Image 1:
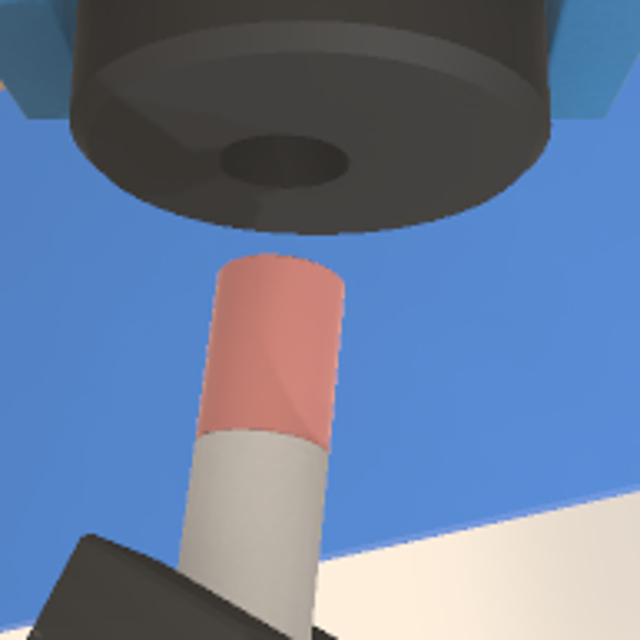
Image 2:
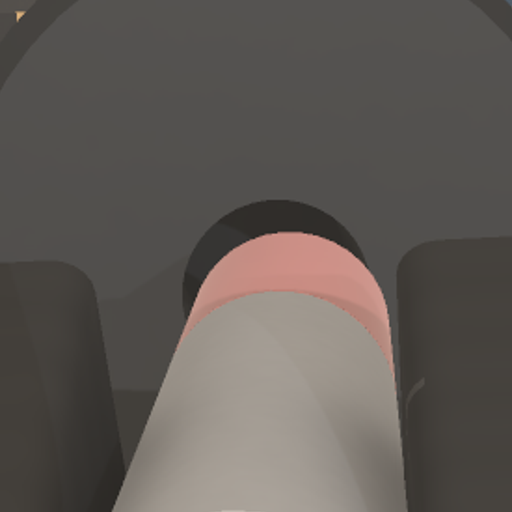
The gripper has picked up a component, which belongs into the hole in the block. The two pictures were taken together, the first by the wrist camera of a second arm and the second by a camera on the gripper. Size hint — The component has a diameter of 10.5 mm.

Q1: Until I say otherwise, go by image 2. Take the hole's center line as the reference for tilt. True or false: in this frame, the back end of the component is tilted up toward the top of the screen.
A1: False
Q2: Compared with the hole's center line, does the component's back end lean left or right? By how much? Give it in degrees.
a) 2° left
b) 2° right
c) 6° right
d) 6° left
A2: d
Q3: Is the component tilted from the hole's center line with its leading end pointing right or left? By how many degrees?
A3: Right, 6°
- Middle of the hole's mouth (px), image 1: [283, 162]
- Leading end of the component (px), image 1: [281, 278]
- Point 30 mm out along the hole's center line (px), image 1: [276, 516]
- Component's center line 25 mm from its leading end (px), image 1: [246, 581]
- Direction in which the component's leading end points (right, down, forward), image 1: [0.08, -0.91, 0.41]
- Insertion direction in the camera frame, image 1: [0.00, -0.94, 0.33]
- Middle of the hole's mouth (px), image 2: [276, 294]
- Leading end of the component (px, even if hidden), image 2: [290, 328]
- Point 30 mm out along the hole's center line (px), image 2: [327, 421]
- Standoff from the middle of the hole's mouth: 1.0 cm
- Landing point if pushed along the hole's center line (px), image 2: [276, 293]
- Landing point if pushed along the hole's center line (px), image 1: [284, 162]
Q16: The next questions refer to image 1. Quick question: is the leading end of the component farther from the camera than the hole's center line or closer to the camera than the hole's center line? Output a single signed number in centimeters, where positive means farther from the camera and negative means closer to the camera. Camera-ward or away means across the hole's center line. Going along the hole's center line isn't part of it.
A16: 0.0
